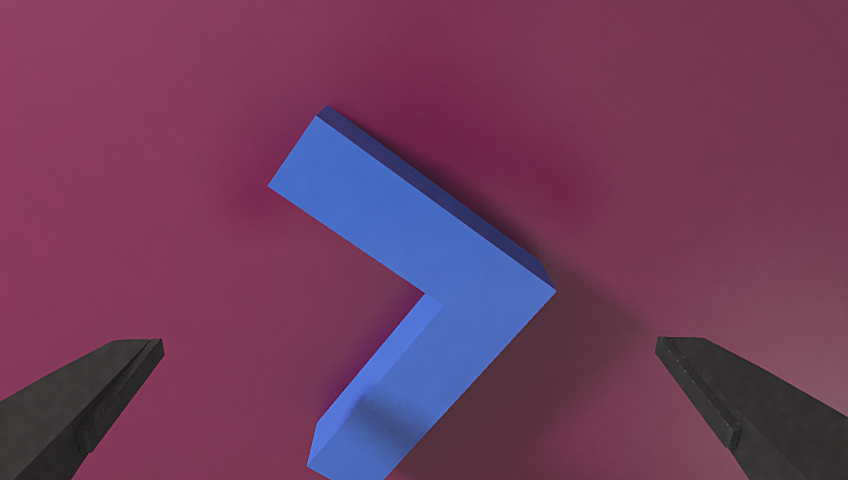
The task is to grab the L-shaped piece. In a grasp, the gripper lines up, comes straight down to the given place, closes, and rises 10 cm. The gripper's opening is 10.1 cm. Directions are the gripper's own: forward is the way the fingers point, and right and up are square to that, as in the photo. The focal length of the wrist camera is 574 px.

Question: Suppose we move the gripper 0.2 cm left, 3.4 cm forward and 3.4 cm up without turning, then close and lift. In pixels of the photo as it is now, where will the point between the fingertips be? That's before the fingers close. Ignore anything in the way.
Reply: (405, 148)

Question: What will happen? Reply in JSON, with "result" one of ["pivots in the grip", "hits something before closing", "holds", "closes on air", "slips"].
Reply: {"result": "slips"}
